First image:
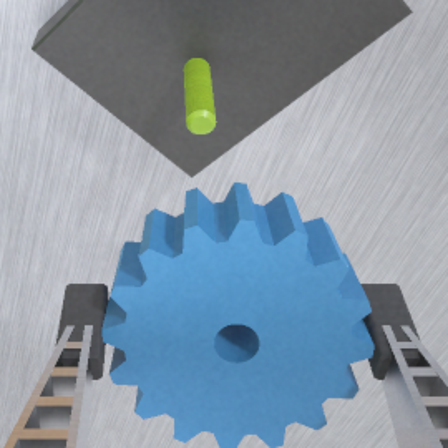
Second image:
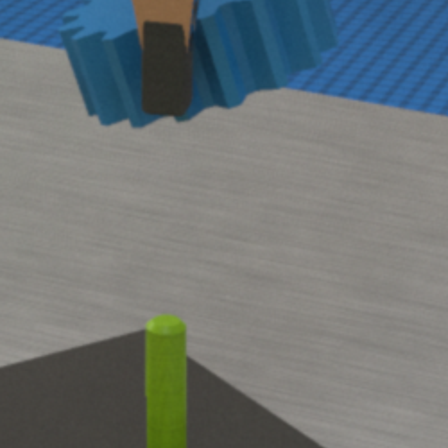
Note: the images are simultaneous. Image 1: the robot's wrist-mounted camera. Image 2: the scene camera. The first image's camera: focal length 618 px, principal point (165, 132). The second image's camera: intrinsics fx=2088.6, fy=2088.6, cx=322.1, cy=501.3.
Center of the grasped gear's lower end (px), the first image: (231, 292)
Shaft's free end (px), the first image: (201, 125)
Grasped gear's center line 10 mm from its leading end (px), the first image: (234, 320)
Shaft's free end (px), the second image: (166, 320)
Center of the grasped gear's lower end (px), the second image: (213, 72)
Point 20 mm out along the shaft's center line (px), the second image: (166, 229)
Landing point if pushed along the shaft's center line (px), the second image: (210, 315)
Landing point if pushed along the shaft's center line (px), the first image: (215, 149)
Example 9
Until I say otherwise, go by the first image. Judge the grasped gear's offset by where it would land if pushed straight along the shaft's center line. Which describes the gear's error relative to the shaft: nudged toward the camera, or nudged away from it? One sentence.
It's nudged away from the camera.
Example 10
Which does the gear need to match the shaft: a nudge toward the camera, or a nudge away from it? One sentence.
It needs a nudge toward the camera.
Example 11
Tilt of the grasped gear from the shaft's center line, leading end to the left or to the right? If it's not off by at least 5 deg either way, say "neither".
neither
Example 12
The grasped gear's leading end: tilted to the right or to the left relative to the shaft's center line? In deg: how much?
1 deg right
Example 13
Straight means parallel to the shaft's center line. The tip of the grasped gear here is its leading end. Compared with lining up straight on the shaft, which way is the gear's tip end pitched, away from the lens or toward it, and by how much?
Away from the lens, 18°
